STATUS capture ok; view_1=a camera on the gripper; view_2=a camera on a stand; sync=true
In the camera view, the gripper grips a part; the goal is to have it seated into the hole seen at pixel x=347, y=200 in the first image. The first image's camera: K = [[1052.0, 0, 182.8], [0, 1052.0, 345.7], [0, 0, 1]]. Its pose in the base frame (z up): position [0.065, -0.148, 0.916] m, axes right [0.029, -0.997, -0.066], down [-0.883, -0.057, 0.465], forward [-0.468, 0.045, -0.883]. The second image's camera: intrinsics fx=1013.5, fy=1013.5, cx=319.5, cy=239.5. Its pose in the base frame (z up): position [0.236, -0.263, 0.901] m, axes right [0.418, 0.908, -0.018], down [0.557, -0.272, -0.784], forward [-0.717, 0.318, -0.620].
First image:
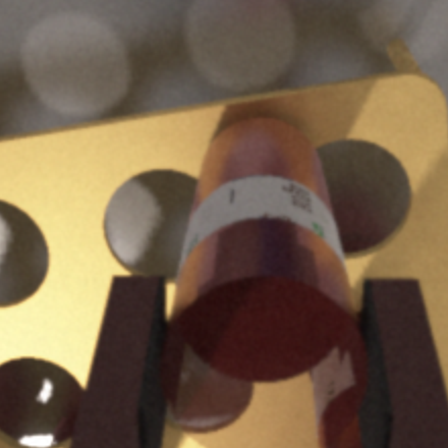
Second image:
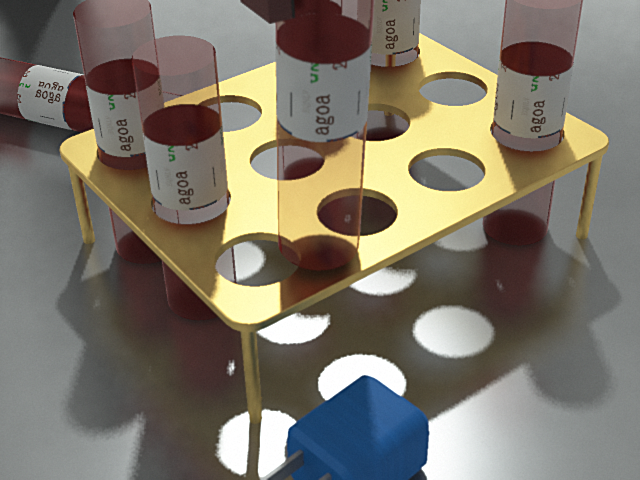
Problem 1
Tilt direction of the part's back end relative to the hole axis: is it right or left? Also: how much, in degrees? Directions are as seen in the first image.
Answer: right, 1°
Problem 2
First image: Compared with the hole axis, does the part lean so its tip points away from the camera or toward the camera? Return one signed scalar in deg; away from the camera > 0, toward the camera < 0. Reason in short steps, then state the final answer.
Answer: If it were straight, the part would be seen about 19° from end-on
It's seen about 14° from end-on
Its back end leans 19 - 14 = 5° toward the camera, so its tip points away from the camera
So: +5
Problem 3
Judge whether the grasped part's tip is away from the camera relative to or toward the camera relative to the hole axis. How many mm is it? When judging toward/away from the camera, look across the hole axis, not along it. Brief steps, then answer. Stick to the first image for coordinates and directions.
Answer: The first image: tip at (260, 178), hole at (347, 200)
The second image: tip at (318, 243), hole at (257, 258)
Let g be the gap along the axis, d the offset away from the first image's camera, and s the offset to the right in the first image
s ≈ -19.3 mm
In the first image it looks -9.5 mm out along the axis: 0.35 g + 0.93 d + 0.1 s = -9.5
In the second image it looks 3.5 mm out along the axis: 0.78 g + 0.55 d - 0.31 s = 3.5
Solving: g = 3.5 mm, d = -9.4 mm
So: toward, 9.4 mm
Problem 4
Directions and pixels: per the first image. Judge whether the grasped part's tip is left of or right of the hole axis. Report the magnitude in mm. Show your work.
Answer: Tip at (260, 178), hole at (347, 200)
Gap along the axis ≈ 3.2 mm
Pushed straight in, it lands at (260, 173)
Its miss has a component of 83.4 px left
Scale that way ≈ 4.32 px/mm
Offset = 83.4 / 4.32 = 19.3 mm
So: left, 19.3 mm
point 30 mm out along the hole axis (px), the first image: (357, 250)
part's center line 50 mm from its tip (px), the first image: (261, 243)
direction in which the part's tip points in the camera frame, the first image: [0.06, -0.39, 0.92]
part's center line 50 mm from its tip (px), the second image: (321, 126)
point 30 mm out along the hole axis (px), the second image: (252, 187)
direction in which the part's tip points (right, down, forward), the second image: [-0.02, 0.74, 0.68]
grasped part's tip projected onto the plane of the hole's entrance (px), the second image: (318, 251)
